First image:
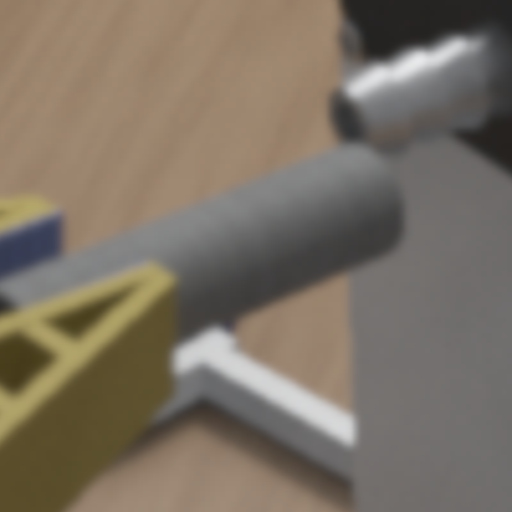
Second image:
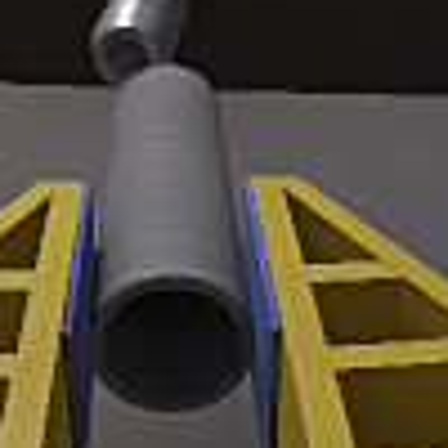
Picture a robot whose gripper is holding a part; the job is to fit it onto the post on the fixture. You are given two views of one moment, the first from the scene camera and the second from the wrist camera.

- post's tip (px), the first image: (348, 123)
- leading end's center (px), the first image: (366, 199)
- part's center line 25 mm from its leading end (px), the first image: (193, 271)
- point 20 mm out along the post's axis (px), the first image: (194, 180)
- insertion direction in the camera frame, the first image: [0.81, -0.37, 0.45]
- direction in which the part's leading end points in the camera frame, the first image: [0.72, -0.38, 0.59]
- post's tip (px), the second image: (126, 57)
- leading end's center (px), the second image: (165, 114)
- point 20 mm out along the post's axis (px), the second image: (94, 131)
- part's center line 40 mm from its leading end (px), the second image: (170, 282)
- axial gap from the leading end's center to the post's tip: 1.2 mm
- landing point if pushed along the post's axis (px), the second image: (167, 110)
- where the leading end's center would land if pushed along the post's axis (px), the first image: (374, 196)
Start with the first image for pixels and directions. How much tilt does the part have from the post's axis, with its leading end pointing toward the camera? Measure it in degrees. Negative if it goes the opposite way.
-9
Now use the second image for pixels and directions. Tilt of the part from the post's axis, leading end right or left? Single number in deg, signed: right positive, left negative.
-6
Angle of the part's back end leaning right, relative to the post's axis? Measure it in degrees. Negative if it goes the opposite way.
+6
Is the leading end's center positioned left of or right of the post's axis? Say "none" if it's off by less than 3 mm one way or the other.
right
